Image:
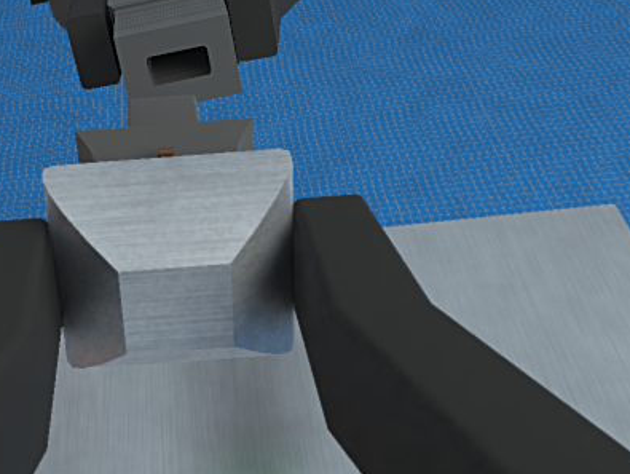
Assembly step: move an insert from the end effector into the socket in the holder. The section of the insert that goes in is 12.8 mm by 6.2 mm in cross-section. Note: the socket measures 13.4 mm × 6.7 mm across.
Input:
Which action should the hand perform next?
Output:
Twist the insert 8° counterclockwise, as seen from its rear end. Shift the insert 4.2 mm right and 1.0 mm away from the camera. Then guide it straight in.
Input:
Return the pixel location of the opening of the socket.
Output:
(179, 65)
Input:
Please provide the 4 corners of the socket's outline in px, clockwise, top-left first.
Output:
(145, 57), (206, 44), (212, 74), (152, 86)
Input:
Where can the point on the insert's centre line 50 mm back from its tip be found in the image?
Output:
(172, 238)
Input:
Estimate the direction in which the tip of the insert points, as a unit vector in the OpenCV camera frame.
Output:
[-0.02, -0.44, 0.90]
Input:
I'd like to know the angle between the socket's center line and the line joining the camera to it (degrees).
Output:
19°
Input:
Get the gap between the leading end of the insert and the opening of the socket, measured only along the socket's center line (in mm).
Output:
28.1 mm
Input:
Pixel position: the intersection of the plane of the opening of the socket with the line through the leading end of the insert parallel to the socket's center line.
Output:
(159, 63)
